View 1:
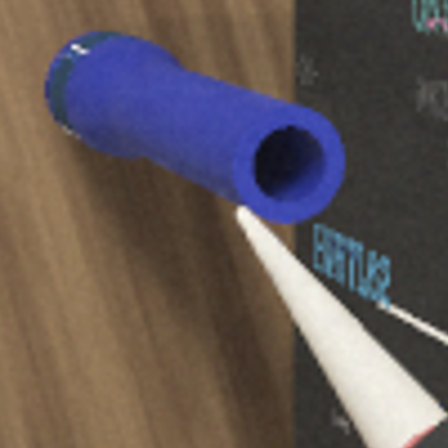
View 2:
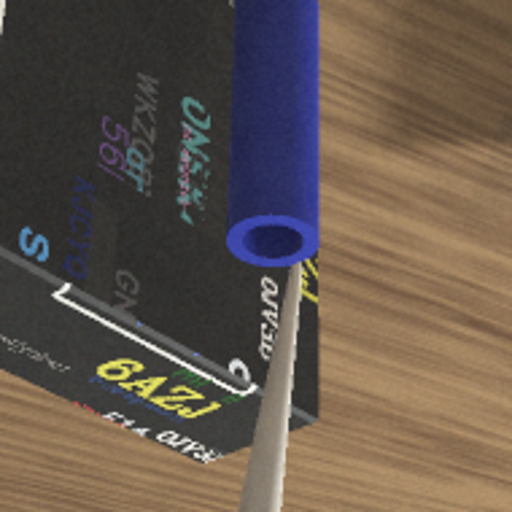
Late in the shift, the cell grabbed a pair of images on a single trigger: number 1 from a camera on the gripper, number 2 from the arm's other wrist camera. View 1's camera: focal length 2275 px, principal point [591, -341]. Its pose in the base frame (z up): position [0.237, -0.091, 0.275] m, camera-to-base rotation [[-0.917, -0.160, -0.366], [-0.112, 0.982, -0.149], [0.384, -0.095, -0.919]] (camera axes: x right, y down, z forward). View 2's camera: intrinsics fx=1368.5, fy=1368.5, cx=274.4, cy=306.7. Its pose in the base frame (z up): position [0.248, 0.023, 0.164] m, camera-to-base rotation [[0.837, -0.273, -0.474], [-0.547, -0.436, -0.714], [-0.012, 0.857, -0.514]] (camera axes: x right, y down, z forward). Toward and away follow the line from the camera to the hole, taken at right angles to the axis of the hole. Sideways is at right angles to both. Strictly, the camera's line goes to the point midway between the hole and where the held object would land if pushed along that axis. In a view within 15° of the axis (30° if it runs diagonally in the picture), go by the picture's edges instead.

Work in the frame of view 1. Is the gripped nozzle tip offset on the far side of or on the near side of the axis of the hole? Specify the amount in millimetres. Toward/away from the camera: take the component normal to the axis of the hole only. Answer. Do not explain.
4 mm to the near side
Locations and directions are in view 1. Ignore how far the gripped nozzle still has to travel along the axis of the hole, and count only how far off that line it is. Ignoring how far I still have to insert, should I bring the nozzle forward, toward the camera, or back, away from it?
I should bring it back.
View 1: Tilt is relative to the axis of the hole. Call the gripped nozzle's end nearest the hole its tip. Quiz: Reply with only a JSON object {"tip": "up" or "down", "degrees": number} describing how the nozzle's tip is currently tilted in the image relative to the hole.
{"tip": "up", "degrees": 9.4}
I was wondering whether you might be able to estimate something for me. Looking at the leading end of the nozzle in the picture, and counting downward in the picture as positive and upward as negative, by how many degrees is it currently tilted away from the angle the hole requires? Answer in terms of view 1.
-9.4°
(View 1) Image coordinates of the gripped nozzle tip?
[242, 214]
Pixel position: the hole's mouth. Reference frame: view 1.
[289, 164]
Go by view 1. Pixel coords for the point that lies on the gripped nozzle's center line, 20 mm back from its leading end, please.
[307, 300]
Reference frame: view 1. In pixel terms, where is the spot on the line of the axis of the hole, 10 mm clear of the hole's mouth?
[321, 177]
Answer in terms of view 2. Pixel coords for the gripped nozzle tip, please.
[296, 267]
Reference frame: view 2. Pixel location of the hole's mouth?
[272, 241]
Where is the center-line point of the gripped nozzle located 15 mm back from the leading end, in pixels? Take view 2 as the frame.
[277, 393]
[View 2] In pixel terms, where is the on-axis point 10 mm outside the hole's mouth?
[271, 325]
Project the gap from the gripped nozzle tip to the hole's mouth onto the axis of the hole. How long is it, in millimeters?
7 mm
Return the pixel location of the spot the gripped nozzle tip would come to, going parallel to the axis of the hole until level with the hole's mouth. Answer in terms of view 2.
[297, 209]
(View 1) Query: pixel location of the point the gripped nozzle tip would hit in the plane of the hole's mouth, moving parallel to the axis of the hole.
[222, 203]
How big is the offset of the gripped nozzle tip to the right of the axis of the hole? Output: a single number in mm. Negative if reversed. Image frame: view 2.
2
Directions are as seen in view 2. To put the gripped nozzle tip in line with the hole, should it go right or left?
Left
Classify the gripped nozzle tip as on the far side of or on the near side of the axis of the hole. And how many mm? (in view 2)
6 mm to the near side
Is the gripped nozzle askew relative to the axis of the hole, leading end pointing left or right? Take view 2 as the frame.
Right
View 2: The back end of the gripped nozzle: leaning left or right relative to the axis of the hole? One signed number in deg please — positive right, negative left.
-6.5
